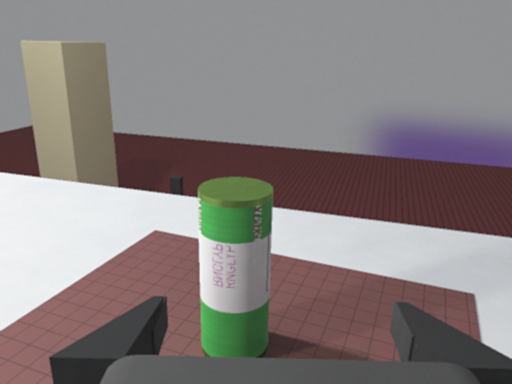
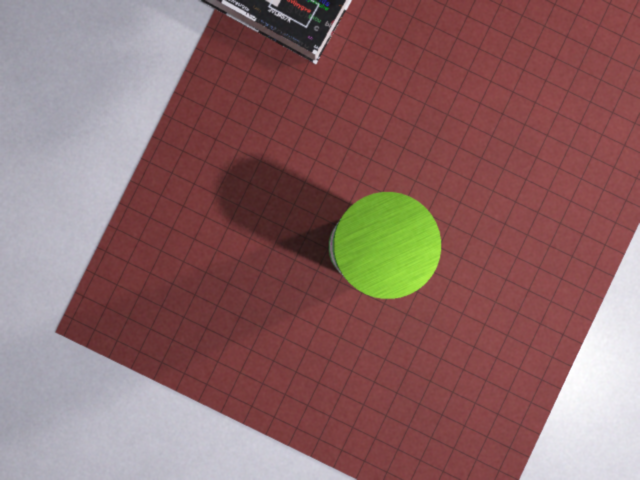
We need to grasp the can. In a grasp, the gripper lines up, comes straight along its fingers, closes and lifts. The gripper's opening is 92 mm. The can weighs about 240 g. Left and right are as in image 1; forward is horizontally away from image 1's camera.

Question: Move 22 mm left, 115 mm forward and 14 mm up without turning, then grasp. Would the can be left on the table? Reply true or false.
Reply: true
